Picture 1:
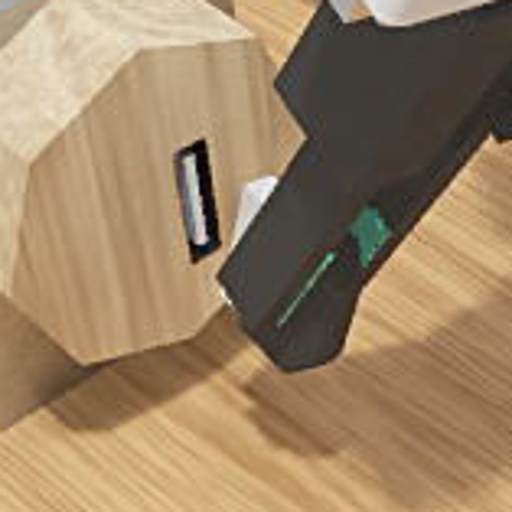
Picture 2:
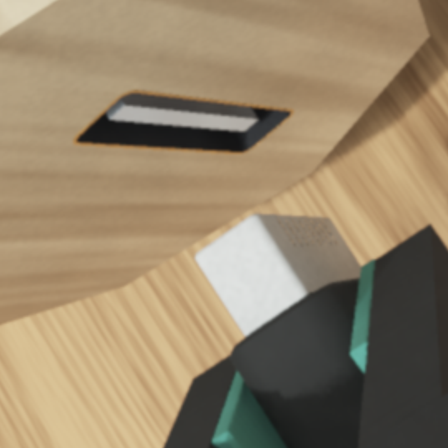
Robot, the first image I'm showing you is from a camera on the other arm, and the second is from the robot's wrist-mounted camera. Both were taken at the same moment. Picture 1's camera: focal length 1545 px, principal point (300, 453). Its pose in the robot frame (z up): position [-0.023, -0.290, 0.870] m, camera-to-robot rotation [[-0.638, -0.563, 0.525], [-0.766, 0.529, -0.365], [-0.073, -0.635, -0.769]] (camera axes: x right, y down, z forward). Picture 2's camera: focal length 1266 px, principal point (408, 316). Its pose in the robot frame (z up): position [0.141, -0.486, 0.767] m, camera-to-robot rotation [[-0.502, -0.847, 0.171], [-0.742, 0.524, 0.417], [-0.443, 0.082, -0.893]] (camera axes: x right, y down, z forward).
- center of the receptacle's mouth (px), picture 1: (198, 202)
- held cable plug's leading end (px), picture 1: (245, 236)
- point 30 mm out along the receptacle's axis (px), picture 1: (287, 273)
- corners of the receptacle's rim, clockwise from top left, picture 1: (172, 154), (205, 136), (221, 247), (191, 265)
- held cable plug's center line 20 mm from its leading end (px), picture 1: (305, 294)
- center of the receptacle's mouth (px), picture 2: (192, 125)
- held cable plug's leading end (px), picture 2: (268, 234)
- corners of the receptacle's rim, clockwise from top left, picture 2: (71, 142), (126, 91), (295, 111), (245, 152)
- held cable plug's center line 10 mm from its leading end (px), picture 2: (318, 312)
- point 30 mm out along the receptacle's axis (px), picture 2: (328, 360)
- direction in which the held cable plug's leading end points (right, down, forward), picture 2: [-0.54, -0.84, 0.04]
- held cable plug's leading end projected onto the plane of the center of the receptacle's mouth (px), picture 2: (201, 119)
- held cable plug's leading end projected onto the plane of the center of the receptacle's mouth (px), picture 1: (202, 202)
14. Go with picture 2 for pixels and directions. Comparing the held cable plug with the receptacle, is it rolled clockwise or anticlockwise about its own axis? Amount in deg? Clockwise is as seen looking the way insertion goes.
14° clockwise
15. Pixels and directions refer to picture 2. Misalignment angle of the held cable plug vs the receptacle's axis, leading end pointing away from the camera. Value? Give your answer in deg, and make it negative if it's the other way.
-7
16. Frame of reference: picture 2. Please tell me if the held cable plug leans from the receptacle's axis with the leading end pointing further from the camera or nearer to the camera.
nearer
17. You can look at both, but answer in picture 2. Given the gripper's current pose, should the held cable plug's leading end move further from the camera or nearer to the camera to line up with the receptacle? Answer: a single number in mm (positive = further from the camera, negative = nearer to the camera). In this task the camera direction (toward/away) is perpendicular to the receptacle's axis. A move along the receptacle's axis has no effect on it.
0.1
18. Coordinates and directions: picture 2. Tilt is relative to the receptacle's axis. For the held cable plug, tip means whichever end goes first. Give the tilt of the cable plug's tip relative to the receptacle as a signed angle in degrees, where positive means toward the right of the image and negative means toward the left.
-3°
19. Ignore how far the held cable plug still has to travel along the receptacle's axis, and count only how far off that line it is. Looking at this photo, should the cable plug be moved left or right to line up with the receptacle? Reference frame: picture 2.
It should be moved left.
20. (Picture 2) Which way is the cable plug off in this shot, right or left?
It's off to the right.
